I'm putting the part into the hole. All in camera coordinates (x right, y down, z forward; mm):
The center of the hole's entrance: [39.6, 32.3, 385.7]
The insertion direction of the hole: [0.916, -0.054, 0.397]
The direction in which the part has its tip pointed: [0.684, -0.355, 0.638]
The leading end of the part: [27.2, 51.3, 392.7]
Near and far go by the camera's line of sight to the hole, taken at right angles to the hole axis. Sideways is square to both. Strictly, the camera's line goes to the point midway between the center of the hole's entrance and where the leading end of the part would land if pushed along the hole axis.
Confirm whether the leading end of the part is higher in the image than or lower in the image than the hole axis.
lower
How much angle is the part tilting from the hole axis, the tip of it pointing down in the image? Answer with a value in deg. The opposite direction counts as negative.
-21
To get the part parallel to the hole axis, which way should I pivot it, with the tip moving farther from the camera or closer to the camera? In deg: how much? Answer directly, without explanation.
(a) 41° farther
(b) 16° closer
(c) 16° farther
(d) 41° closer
b
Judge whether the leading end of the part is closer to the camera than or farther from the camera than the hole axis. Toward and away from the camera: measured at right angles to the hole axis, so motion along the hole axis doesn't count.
farther
